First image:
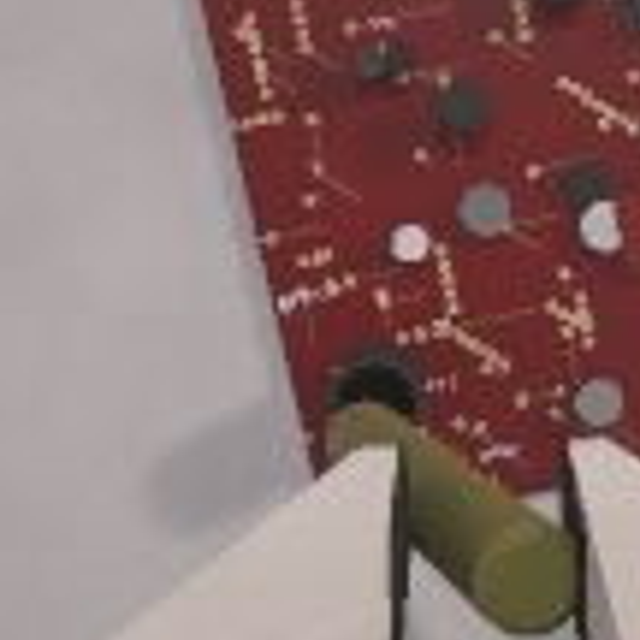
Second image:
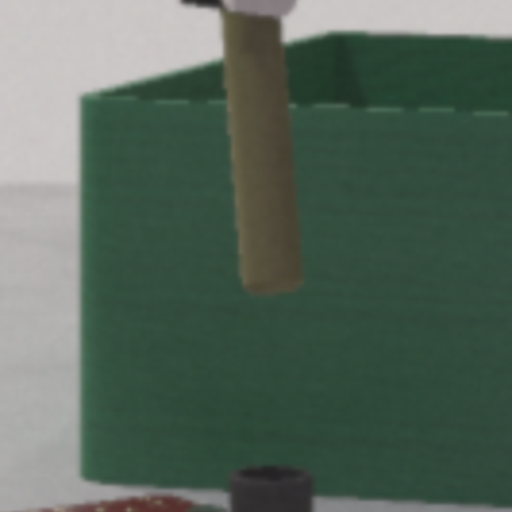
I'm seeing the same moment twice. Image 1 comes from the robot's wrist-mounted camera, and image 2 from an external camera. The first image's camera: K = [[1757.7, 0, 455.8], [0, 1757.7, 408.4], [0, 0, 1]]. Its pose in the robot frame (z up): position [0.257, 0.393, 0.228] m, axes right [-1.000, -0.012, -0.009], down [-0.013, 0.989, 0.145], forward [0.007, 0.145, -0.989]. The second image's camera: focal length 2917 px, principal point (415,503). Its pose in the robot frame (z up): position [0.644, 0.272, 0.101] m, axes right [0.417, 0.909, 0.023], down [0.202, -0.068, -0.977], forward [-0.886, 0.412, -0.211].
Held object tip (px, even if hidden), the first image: (363,439)
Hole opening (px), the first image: (375,405)
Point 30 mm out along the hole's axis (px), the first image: (360,446)
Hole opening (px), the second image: (271,473)
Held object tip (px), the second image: (273,291)
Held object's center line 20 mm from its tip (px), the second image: (261,149)
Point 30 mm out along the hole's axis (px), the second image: (274,262)
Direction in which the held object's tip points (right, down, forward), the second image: [0.08, 1.00, -0.02]
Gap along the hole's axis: 25.9 mm
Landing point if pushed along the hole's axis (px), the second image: (271,473)
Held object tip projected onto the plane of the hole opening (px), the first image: (376,405)
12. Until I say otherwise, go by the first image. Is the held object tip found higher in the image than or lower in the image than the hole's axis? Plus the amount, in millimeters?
0.0 mm
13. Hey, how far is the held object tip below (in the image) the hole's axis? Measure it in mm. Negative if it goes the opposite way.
0.0
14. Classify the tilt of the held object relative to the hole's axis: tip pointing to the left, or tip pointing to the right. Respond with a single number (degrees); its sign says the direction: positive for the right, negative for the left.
-14
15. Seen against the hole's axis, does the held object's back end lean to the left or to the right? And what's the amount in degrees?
14 degrees right
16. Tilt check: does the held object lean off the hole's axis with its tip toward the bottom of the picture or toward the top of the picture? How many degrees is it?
0 degrees
